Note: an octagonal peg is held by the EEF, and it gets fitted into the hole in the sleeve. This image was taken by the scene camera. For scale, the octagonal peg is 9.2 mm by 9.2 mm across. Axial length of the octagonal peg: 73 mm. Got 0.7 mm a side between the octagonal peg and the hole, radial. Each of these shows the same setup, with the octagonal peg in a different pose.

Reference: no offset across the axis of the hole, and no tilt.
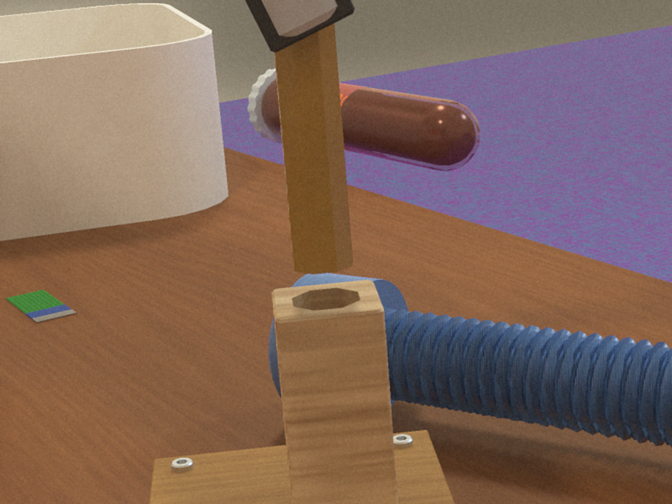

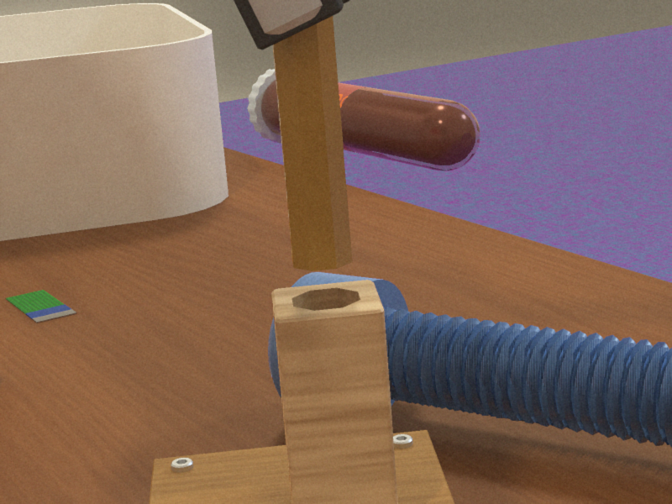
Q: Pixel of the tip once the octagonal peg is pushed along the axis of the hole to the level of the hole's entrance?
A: (325, 297)
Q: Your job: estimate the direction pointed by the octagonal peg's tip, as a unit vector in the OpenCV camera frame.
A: [0.08, 0.96, 0.27]

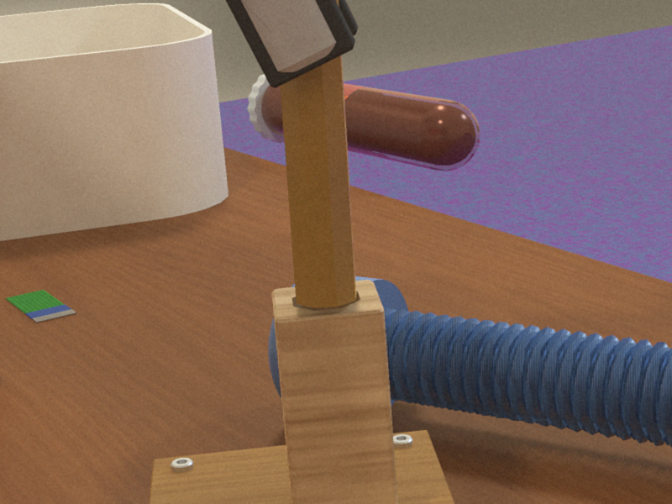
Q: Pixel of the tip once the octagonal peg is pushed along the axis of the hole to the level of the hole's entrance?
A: (327, 304)
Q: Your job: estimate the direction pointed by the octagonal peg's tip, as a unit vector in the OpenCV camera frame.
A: [0.06, 0.96, 0.26]

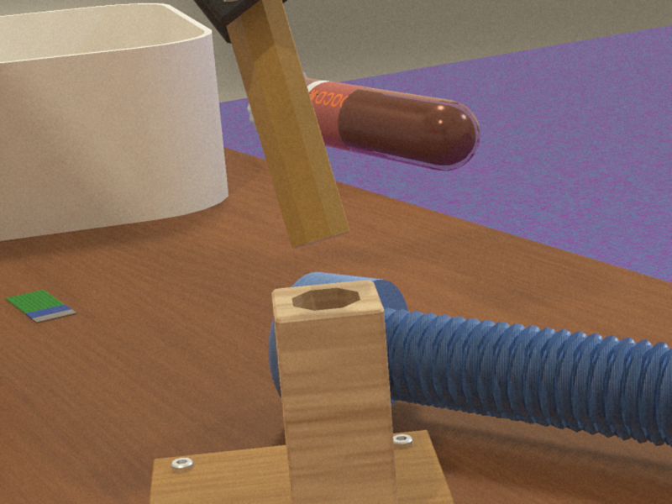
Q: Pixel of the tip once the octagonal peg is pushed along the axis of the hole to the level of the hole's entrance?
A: (326, 302)
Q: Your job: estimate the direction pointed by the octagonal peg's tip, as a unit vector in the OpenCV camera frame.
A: [0.28, 0.96, -0.02]

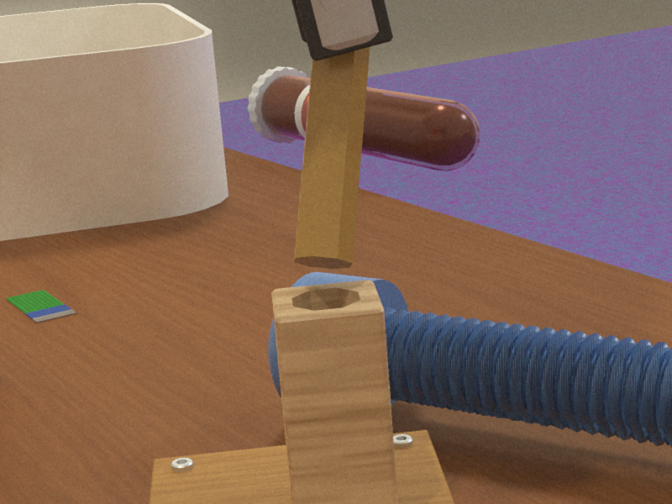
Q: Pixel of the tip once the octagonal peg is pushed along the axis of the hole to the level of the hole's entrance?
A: (325, 289)
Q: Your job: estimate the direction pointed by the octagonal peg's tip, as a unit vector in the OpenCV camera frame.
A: [-0.08, 0.98, -0.20]

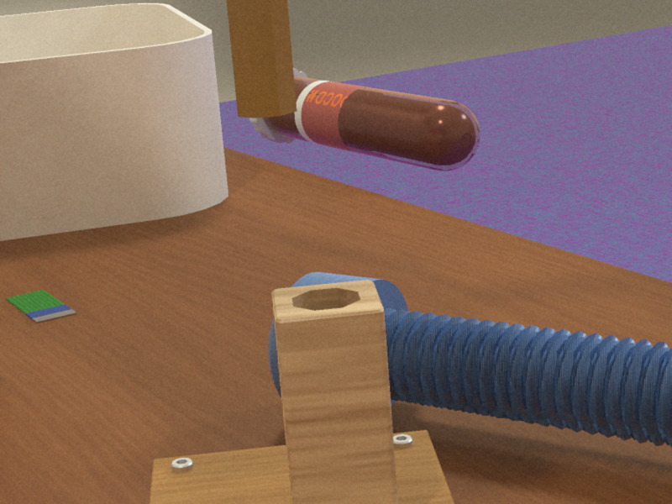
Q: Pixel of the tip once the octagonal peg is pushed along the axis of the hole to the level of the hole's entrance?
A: (283, 289)
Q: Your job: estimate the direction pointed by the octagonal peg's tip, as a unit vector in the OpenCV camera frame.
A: [0.08, 0.96, 0.27]

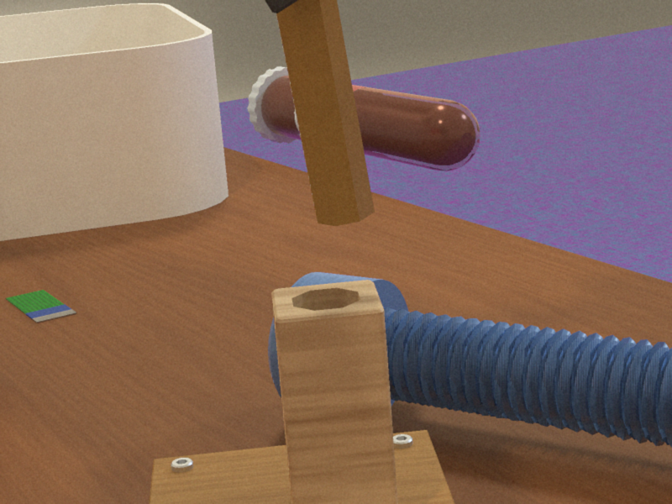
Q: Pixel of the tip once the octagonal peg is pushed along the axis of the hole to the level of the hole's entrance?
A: (350, 285)
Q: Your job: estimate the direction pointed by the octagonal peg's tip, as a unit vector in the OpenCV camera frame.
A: [0.17, 0.90, 0.39]

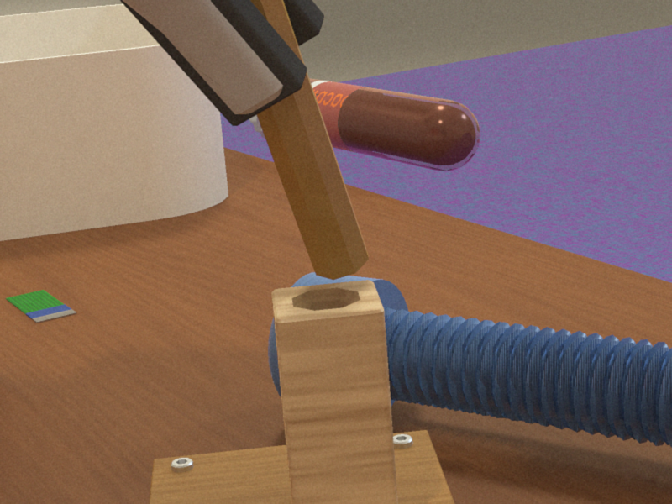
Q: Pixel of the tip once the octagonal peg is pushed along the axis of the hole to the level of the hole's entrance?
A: (342, 272)
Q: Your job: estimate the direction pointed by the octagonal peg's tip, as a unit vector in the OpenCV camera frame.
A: [0.27, 0.77, 0.58]
